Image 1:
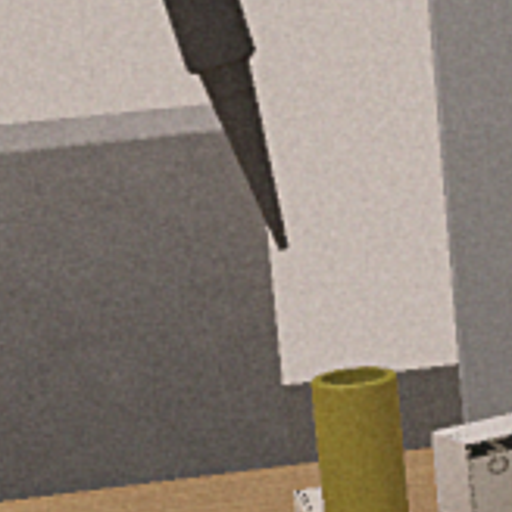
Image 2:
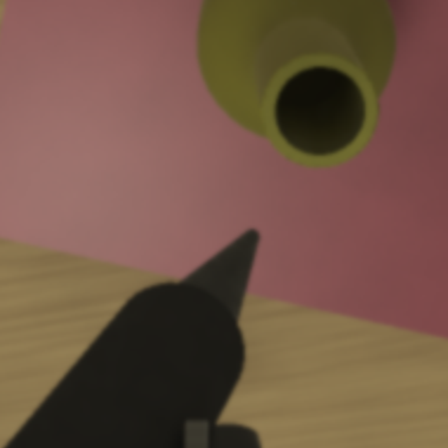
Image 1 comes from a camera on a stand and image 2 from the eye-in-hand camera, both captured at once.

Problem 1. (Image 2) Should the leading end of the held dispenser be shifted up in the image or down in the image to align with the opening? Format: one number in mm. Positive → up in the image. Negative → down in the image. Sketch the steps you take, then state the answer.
Tip at [252, 236], opening at [320, 111]
Gap along the axis ≈ 32.9 mm
Pushed straight in, it lands at [247, 180]
Its miss has a component of 70.0 px down in the image
Scale that way ≈ 5.81 px/mm
Offset = 70.0 / 5.81 = 12.0 mm
Answer: 12.0
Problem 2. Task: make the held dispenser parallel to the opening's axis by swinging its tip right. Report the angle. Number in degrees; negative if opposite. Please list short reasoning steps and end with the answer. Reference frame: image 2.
Tip at [252, 236]
50 mm back along its center line: [164, 368]
If it were straight, that would be at [262, 367]
The difference has a component of 98.0 px left
At about 9.13 px/mm, that's 98.0 / 9.13 = 10.7 mm
Its rear end leans asin(10.7 / 50) = 12° that way, so its tip points right
Answer: -12
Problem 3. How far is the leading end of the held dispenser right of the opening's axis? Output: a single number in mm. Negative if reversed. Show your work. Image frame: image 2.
Tip at [252, 236], opening at [320, 111]
Gap along the axis ≈ 32.9 mm
Pushed straight in, it lands at [247, 180]
Its miss has a component of 71.1 px left
Scale that way ≈ 5.97 px/mm
Offset = 71.1 / 5.97 = 11.9 mm
Answer: -11.9
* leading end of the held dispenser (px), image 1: [284, 249]
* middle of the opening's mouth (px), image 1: [353, 376]
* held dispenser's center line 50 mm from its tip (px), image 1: [212, 34]
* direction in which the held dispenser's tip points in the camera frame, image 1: [0.29, 0.93, 0.21]
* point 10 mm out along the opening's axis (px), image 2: [324, 123]
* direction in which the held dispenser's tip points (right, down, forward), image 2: [0.24, -0.22, 0.95]
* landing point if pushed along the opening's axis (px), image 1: [298, 392]
